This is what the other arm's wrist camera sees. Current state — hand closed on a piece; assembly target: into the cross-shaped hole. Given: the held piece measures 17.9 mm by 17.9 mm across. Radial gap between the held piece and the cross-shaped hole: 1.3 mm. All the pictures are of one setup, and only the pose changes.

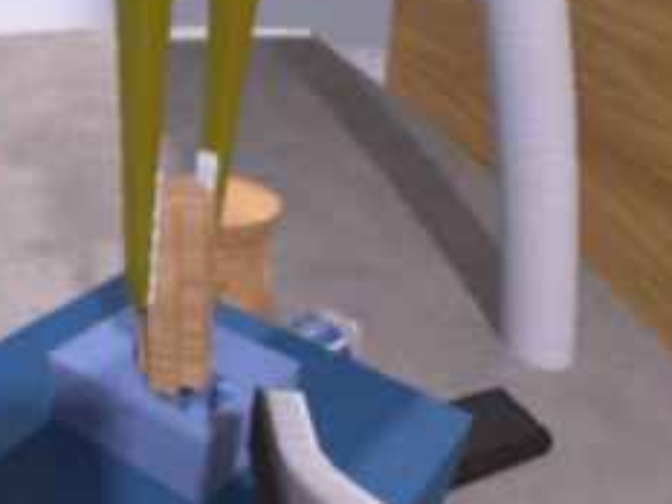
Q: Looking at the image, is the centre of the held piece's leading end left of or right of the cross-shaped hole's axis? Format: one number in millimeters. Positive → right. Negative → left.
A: -4.9

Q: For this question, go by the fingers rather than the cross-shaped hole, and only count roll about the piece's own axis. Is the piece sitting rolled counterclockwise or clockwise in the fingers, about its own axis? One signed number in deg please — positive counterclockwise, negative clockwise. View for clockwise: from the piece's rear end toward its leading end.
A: +14

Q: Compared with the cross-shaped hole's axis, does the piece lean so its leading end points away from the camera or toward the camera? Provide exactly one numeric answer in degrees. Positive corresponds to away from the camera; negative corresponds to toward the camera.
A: -1

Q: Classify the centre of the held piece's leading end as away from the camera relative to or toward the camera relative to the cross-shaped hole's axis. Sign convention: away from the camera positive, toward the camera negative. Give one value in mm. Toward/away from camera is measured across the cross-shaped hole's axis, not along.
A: -0.6
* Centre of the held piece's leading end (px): (175,376)

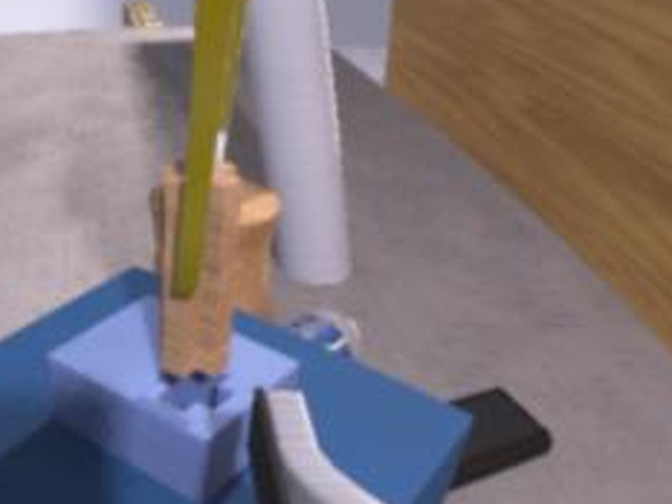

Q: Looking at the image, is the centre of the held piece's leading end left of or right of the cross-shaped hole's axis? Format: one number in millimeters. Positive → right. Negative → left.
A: -0.2

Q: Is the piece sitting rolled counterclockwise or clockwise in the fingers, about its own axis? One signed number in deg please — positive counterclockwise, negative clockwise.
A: -29

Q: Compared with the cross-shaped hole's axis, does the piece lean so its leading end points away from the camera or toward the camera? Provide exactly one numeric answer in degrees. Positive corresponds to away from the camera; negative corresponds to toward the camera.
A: 0

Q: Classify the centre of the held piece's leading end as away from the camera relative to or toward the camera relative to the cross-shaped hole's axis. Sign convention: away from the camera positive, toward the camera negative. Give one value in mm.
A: +0.2
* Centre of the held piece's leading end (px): (193,359)

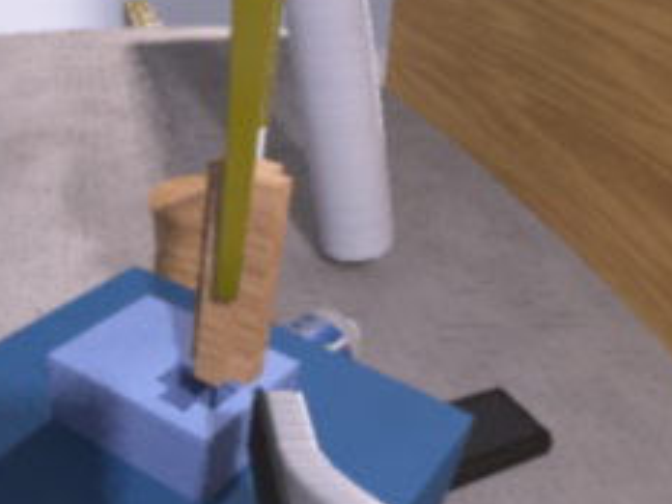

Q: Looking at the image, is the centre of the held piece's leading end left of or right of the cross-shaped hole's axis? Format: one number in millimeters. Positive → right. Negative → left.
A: +8.2

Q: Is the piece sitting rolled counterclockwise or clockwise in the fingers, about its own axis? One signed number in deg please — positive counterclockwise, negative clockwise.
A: -26

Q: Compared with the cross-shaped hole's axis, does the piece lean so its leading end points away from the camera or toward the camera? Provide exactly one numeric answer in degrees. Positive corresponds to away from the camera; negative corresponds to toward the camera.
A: -1

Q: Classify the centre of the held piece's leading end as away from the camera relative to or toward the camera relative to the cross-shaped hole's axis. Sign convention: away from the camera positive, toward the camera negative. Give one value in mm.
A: -7.6
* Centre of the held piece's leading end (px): (225,367)
